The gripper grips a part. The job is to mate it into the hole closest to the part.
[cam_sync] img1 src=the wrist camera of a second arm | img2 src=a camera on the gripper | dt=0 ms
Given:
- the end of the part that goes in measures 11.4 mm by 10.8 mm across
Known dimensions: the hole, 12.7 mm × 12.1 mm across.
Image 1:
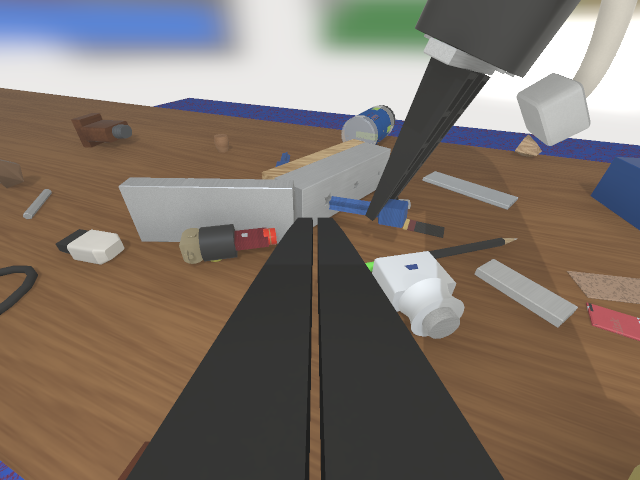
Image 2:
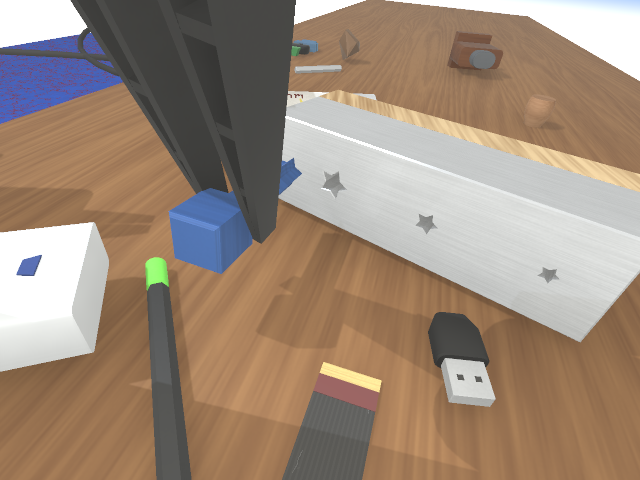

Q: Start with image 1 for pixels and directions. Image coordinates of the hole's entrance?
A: [328, 199]
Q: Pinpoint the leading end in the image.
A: [331, 203]
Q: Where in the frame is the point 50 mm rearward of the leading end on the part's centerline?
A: [390, 212]
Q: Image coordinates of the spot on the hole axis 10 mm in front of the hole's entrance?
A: [337, 203]
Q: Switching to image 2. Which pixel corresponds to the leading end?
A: [288, 169]
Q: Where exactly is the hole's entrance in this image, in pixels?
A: [332, 184]
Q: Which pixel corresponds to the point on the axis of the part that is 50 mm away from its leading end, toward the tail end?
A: [218, 225]
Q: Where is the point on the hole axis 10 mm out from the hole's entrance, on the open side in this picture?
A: [318, 193]
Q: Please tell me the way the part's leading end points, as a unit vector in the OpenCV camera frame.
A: [0.34, -0.48, 0.81]
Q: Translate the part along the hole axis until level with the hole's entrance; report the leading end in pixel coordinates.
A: [309, 159]
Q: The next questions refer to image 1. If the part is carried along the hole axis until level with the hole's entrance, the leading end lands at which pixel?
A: [319, 197]
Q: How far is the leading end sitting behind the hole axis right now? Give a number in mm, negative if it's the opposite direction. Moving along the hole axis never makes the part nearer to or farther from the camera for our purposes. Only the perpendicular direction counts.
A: -14.8
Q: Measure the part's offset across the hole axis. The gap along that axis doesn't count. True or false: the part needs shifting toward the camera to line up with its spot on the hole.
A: False
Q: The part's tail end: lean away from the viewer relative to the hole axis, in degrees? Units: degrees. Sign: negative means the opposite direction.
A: 10
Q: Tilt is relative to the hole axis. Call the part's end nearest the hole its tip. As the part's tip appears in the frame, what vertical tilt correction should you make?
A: Tip tilted up
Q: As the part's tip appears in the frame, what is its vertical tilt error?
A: Tip tilted down
